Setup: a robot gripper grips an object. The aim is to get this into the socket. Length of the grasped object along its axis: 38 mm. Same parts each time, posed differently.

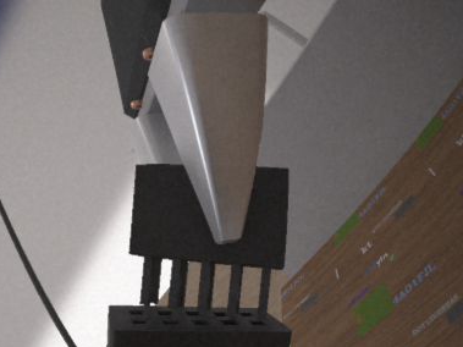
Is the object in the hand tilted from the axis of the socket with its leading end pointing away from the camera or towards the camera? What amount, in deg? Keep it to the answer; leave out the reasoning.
Towards, 10 degrees
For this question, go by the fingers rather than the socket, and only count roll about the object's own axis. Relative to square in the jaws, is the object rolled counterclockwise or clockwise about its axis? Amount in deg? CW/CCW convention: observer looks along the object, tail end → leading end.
Clockwise, 25 degrees

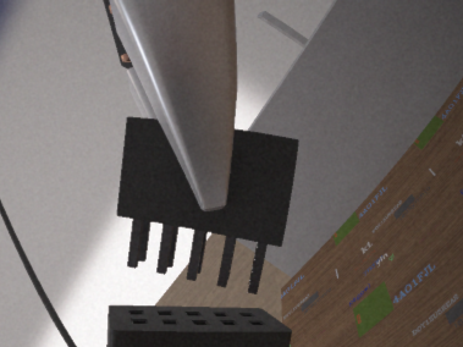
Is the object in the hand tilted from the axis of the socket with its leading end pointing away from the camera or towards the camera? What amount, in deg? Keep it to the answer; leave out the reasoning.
Away, 5 degrees
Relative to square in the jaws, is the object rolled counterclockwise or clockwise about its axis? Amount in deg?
Clockwise, 14 degrees

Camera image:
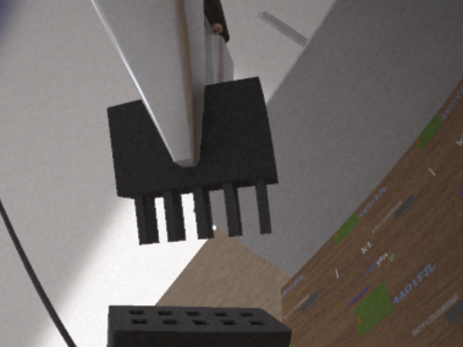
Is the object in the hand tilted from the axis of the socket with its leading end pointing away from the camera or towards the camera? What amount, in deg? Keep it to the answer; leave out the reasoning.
Towards, 4 degrees
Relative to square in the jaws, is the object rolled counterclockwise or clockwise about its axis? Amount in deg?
0 degrees

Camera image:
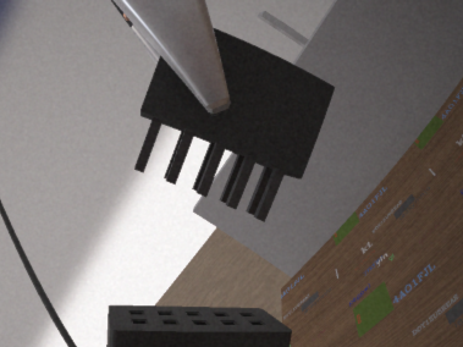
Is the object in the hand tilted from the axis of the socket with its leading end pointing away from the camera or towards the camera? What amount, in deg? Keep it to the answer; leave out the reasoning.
Away, 5 degrees
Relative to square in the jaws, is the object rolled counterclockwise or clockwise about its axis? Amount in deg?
Counterclockwise, 18 degrees

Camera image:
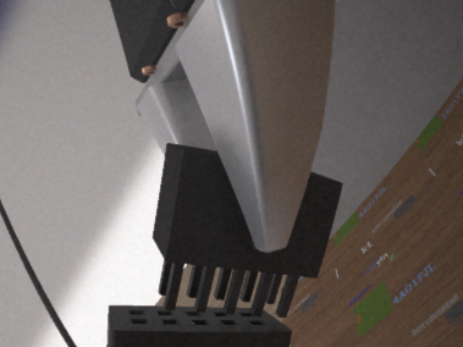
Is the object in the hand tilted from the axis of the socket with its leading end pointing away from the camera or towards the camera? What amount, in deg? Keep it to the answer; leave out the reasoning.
Away, 10 degrees
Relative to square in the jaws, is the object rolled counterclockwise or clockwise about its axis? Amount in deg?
Counterclockwise, 2 degrees

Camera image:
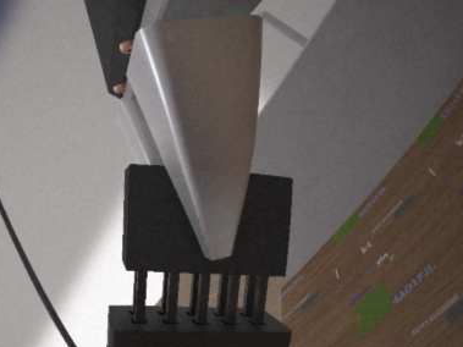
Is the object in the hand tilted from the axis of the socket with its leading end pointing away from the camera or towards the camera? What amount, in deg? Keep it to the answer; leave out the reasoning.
0 degrees
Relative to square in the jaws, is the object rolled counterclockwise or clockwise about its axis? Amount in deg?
0 degrees

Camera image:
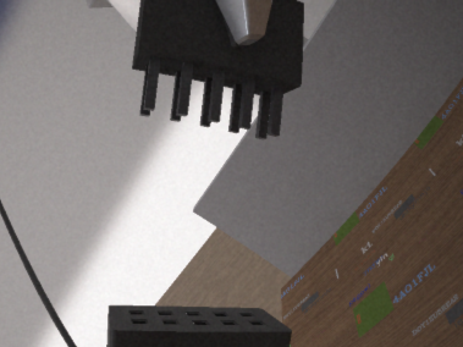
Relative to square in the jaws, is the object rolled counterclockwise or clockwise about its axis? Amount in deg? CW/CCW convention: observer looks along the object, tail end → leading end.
Clockwise, 16 degrees

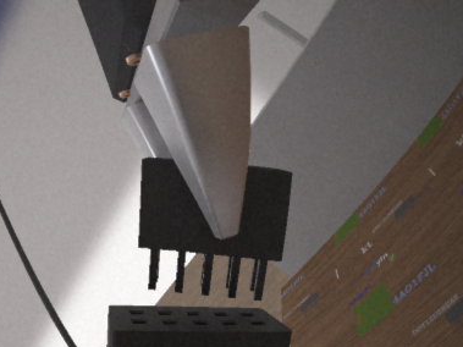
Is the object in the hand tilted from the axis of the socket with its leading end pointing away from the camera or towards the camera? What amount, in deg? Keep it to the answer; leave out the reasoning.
Away, 8 degrees
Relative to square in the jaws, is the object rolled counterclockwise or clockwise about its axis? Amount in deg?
Clockwise, 12 degrees
